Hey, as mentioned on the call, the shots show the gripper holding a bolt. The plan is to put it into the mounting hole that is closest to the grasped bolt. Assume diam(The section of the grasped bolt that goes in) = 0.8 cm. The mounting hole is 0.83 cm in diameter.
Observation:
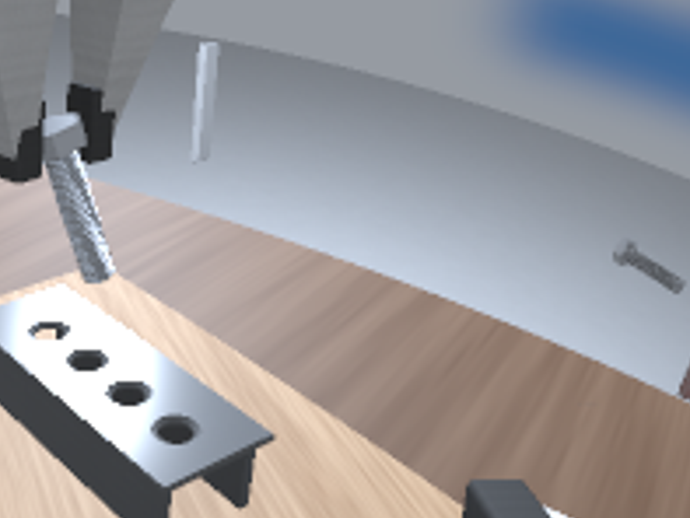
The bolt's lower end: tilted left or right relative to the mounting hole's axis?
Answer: Right
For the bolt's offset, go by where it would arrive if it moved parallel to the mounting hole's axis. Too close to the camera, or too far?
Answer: Too close.
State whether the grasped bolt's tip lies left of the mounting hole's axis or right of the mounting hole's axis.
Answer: Right
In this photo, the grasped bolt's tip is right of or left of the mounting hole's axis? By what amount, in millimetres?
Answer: Right, 3.1 mm
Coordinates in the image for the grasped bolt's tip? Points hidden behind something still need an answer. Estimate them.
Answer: (99, 275)
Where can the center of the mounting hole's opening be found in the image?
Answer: (86, 359)
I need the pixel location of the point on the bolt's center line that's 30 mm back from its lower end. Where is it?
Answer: (62, 161)
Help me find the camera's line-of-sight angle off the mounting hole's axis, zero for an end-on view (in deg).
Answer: 57°
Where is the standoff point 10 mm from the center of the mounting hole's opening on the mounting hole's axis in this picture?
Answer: (86, 325)
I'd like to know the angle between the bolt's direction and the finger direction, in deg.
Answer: 19°
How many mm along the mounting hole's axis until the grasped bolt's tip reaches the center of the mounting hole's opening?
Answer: 25.2 mm
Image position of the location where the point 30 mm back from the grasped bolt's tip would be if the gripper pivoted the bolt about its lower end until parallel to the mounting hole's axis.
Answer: (100, 153)
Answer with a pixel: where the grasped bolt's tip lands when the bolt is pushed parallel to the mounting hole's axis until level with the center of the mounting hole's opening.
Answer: (99, 365)
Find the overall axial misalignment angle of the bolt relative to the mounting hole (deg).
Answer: 16°
